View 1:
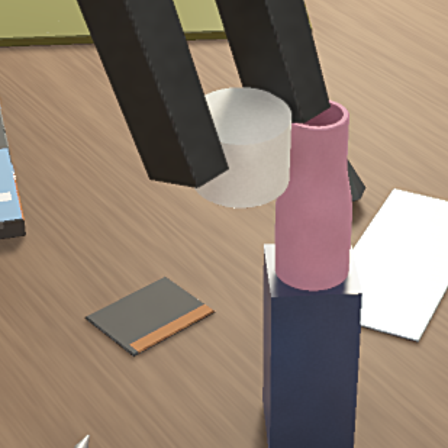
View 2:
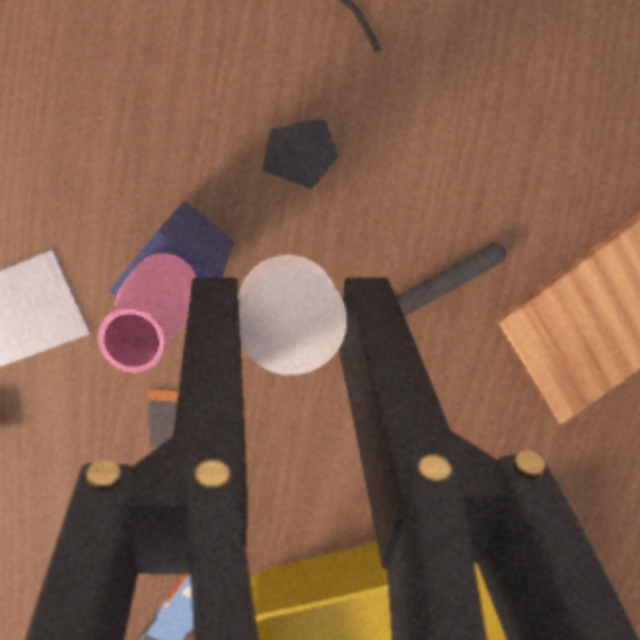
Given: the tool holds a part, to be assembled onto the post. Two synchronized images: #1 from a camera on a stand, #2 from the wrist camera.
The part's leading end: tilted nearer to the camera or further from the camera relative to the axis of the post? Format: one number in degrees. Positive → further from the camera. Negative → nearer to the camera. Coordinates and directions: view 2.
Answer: 5
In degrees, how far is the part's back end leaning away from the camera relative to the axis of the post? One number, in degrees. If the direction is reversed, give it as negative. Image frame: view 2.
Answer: -5
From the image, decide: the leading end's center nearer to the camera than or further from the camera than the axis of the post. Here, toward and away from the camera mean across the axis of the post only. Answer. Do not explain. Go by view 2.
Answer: Nearer
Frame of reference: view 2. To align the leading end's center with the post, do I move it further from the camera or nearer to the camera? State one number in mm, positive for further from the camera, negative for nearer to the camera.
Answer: 20.4
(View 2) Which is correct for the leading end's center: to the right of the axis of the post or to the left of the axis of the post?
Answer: Right
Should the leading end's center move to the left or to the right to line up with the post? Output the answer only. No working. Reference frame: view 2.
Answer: Left
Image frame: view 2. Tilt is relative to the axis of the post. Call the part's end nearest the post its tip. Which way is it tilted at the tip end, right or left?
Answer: left
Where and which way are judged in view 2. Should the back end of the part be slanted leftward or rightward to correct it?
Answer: It should be slanted leftward.
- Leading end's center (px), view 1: [240, 178]
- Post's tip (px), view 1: [316, 113]
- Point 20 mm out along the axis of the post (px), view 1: [319, 37]
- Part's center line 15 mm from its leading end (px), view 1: [240, 122]
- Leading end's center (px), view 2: [287, 303]
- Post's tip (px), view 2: [131, 340]
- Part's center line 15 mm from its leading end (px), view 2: [291, 320]
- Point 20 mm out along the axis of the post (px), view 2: [111, 374]
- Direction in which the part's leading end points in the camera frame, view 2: [0.06, -0.22, 0.97]
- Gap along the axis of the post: 1.1 mm
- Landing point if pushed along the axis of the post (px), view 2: [287, 302]
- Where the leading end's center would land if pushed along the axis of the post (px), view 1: [240, 182]
